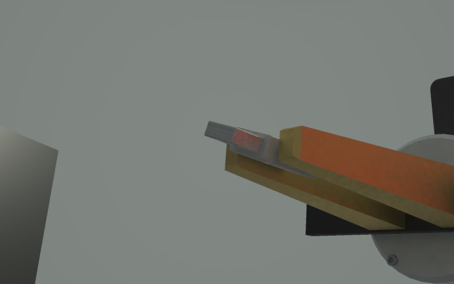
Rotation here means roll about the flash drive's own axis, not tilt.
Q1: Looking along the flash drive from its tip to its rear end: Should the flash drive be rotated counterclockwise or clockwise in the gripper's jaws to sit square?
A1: counterclockwise
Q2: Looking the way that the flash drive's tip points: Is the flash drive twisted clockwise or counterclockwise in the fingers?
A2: counterclockwise
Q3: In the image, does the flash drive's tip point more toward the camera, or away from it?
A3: toward
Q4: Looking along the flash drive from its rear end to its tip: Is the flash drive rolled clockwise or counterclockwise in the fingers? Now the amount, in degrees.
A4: 18.9 deg counterclockwise
